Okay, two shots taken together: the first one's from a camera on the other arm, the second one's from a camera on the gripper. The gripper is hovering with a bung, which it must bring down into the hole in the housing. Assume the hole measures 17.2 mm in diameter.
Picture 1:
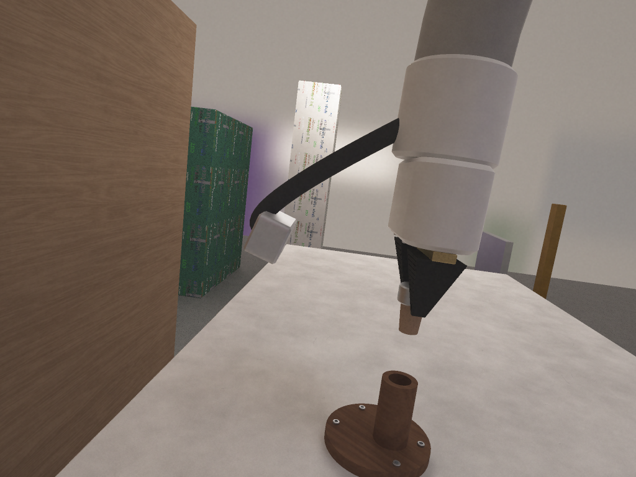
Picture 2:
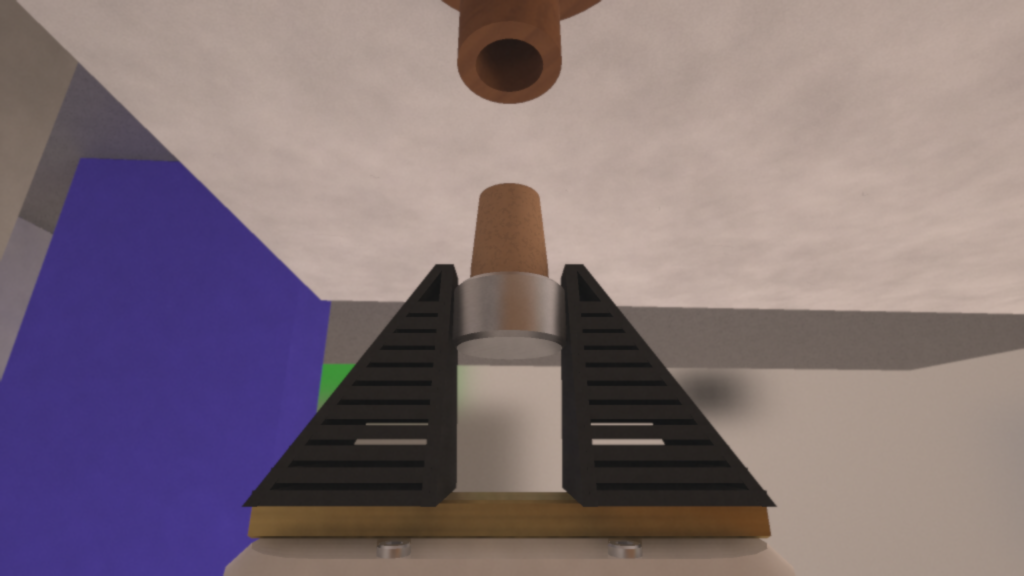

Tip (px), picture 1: (408,331)
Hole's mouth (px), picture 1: (399,379)
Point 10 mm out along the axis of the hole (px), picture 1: (402,367)
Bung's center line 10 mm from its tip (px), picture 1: (410,318)
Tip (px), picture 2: (509,199)
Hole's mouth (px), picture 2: (509,67)
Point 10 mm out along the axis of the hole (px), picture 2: (509,98)
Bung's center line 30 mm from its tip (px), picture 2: (509,327)
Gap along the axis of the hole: 38.3 mm
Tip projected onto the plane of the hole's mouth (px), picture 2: (509,67)
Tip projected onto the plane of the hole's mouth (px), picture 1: (400,379)
